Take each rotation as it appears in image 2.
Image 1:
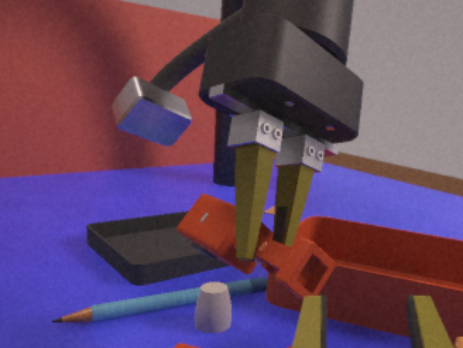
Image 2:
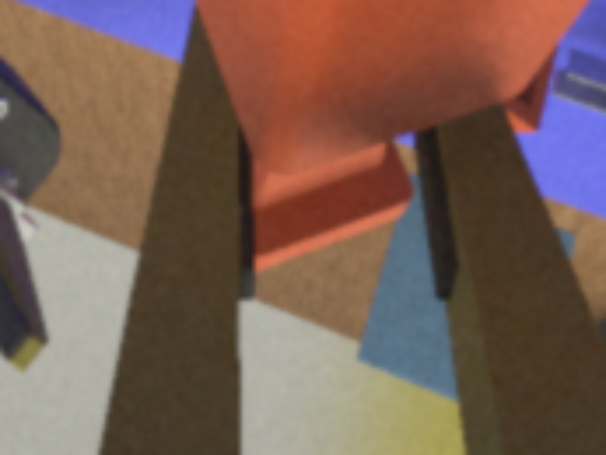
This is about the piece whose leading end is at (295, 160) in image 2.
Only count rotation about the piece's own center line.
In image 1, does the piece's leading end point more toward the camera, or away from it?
Toward
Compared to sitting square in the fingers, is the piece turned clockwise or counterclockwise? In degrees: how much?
Counterclockwise, 20°
